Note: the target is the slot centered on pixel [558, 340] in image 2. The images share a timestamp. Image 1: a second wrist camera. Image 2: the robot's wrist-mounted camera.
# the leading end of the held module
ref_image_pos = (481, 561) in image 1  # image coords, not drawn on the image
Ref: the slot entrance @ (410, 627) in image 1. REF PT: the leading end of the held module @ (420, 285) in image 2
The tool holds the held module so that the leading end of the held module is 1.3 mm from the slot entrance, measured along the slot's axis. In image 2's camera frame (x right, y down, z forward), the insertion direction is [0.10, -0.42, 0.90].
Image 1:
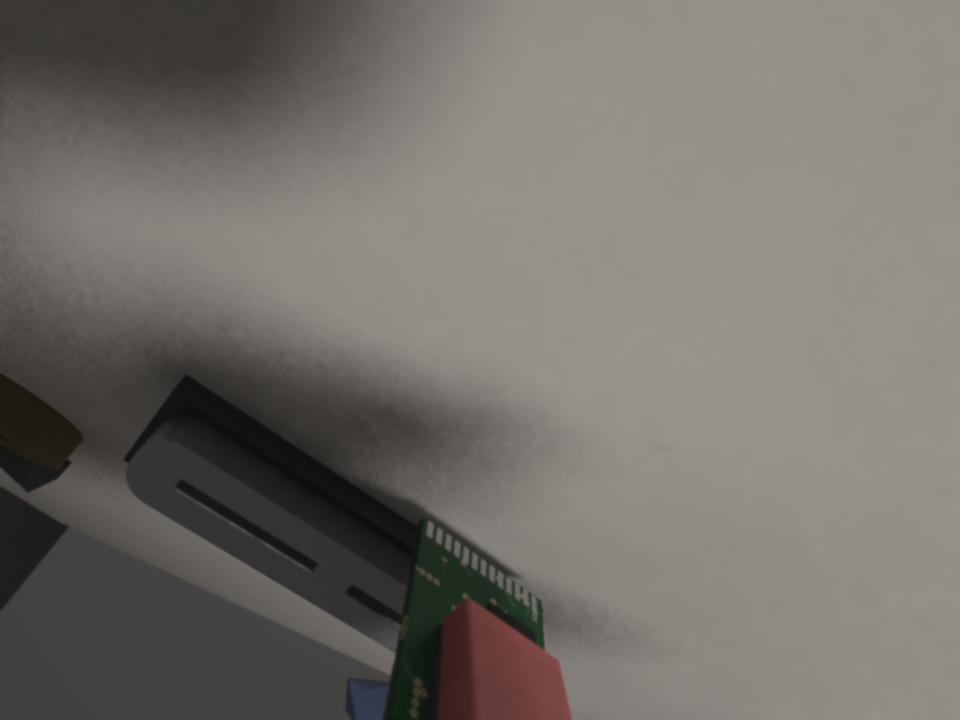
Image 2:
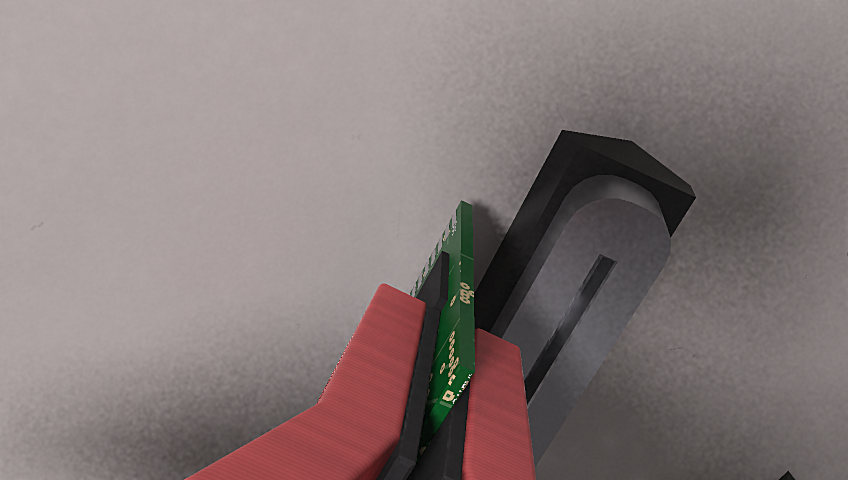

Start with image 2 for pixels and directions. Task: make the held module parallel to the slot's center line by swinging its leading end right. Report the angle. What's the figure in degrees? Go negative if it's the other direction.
+3
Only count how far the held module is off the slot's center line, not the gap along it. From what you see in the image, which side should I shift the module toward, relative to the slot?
The right
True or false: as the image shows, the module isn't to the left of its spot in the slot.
False
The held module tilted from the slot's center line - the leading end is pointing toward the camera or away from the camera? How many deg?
1° toward
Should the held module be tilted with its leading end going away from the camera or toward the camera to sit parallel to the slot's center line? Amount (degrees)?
1° away
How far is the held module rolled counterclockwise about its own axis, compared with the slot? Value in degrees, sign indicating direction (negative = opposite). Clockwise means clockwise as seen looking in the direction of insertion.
-2
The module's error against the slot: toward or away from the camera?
Toward
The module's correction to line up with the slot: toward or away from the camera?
Away
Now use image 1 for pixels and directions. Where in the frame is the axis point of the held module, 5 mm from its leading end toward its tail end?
(480, 582)
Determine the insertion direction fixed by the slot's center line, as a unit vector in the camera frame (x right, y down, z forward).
[0.00, -0.37, 0.93]
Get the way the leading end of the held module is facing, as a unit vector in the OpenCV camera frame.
[0.04, -0.42, 0.91]
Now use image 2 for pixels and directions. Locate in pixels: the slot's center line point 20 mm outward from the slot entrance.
(565, 429)
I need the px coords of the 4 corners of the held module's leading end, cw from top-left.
(461, 199), (472, 204), (383, 362), (373, 358)
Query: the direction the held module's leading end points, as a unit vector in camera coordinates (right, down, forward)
[0.04, -0.45, 0.89]
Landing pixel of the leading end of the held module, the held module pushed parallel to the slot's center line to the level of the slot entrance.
(421, 280)
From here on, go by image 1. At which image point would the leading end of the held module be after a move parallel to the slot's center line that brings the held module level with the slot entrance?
(481, 557)
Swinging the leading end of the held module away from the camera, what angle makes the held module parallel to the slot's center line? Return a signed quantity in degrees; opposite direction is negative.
+3
